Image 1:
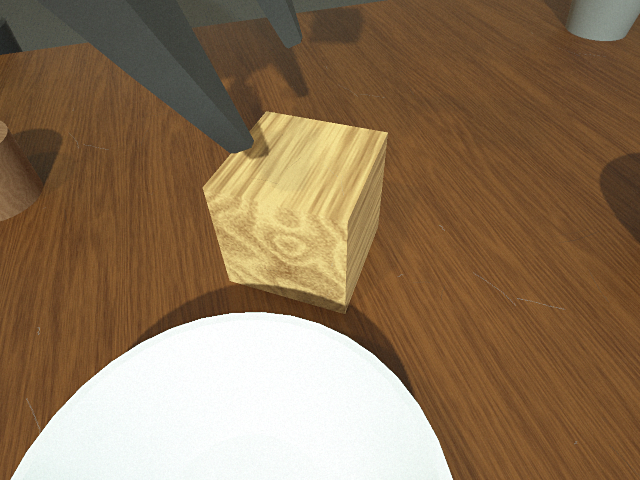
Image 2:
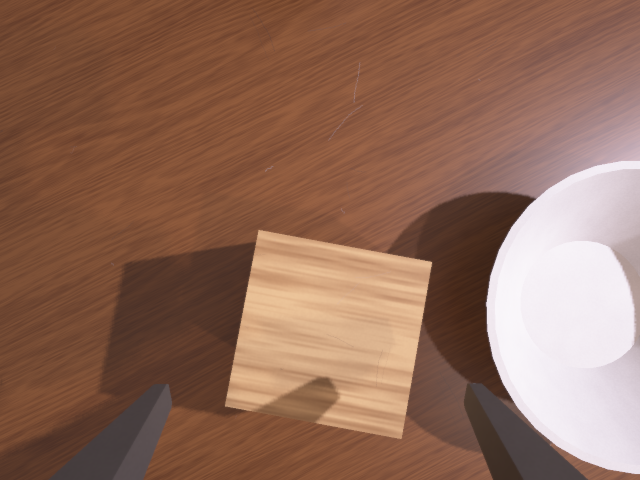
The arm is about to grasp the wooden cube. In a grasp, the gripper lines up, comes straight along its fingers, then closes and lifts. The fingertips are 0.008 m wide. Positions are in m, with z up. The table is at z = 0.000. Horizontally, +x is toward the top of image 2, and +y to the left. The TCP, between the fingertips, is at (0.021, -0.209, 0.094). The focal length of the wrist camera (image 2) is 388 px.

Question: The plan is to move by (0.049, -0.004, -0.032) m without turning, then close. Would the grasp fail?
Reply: Yes
